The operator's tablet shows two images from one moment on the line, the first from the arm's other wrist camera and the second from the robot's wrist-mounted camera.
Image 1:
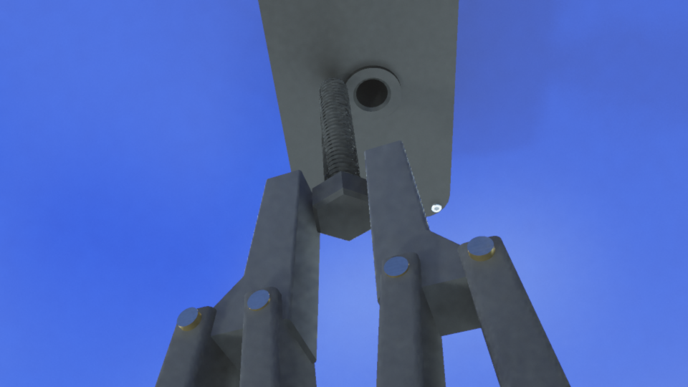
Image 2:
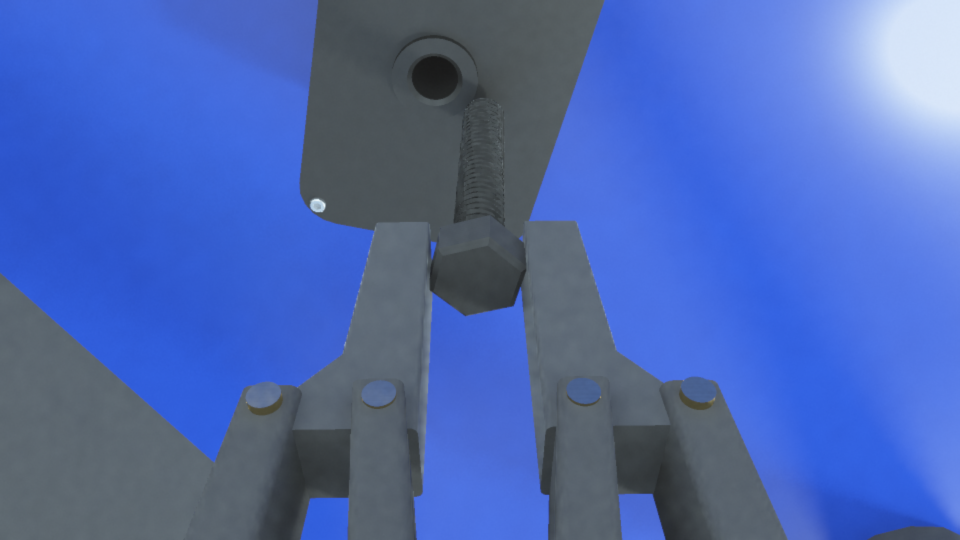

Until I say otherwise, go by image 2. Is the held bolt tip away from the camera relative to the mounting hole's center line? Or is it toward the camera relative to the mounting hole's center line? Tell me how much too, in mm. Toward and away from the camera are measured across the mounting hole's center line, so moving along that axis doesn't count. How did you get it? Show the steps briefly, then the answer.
Image 2: tip at [483, 115], mounting hole at [434, 80]
Image 1: tip at [333, 90], mounting hole at [372, 95]
Let g be the gap along the axis, d the offset away from image 2's camera, and s the offset to the right in image 2
s ≈ 11.9 mm
In image 2 it looks 7.1 mm out along the axis: 0.41 g + 0.91 d - 0.07 s = 7.1
In image 1 it looks -3.6 mm out along the axis: 0.48 g - 0.87 d + 0.12 s = -3.6
Solving: g = 2.9 mm, d = 7.4 mm
Answer: away, 7.4 mm
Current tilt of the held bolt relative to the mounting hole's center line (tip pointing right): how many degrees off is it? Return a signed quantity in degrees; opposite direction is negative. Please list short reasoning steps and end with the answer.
Tip at [483, 115]
50 mm back along its center line: [478, 234]
If it were straight, that would be at [487, 239]
The difference has a component of 9.1 px left
At about 5.34 px/mm, that's 9.1 / 5.34 = 1.7 mm
Its tail end leans asin(1.7 / 50) = 2° that way, so its tip points right
Answer: 2
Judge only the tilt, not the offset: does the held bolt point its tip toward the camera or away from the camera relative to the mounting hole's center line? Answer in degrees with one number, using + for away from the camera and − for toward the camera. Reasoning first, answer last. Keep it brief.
If it were straight, the held bolt would be seen about 27° from end-on
It's seen about 26° from end-on
Its tail end leans 27 - 26 = 1° toward the camera, so its tip points away from the camera
Answer: 1
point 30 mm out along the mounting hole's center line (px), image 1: [378, 143]
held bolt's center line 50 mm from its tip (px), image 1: [342, 182]
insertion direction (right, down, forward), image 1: [-0.02, -0.63, 0.78]
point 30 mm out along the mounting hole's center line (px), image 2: [429, 142]
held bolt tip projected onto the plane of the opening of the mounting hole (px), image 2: [483, 110]
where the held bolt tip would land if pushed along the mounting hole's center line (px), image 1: [333, 86]
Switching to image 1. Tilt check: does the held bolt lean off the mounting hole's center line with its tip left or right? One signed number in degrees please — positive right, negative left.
-2
